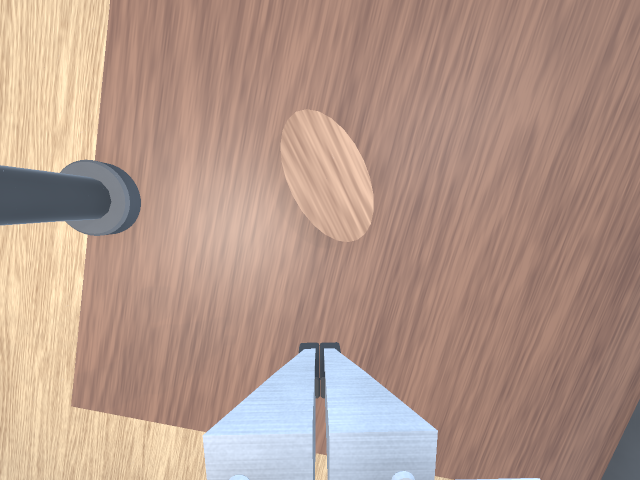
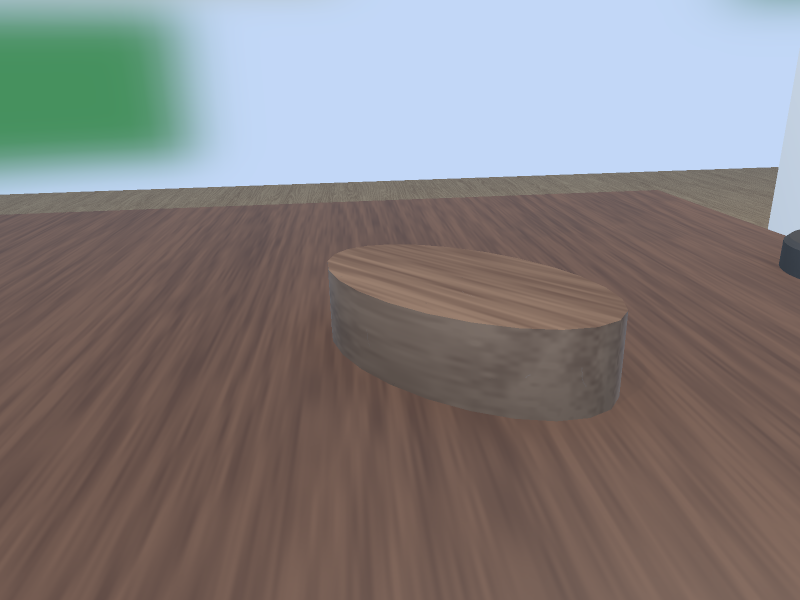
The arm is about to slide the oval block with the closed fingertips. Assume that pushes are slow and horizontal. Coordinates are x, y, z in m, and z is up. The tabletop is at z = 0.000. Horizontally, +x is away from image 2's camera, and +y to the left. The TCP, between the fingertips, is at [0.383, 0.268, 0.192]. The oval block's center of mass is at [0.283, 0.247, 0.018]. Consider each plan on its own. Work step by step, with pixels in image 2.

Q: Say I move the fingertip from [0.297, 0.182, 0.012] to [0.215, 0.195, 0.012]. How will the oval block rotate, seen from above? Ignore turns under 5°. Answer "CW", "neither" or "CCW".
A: Center of mass: [458, 316]
Path: [590, 314] to [619, 396]
Looking along the push, its line passes 0.062 m left of the center of mass.
Pushing on the left turns it clockwise.
Answer: CW

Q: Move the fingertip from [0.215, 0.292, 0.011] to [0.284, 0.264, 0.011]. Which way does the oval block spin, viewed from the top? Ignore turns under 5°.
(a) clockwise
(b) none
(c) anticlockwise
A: Center of mass: [458, 316]
Path: [348, 405] to [419, 331]
Looking along the push, its line passes 0.017 m left of the center of mass.
Pushing on the left turns it clockwise.
Answer: a

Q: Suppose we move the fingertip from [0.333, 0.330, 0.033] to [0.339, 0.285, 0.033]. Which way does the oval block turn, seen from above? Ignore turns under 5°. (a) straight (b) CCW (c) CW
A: Center of mass: [458, 316]
Path: [291, 260] to [377, 255]
Looking along the push, its line passes 0.060 m left of the center of mass.
Pushing on the left turns it clockwise.
Answer: c

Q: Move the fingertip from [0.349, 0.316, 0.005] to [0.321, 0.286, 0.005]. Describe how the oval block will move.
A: Center of mass: [458, 316]
Path: [324, 298] to [376, 315]
The line of the push goes through the center of mass.
That leaves almost no lever to turn it.
Answer: It slides along with almost no turn.
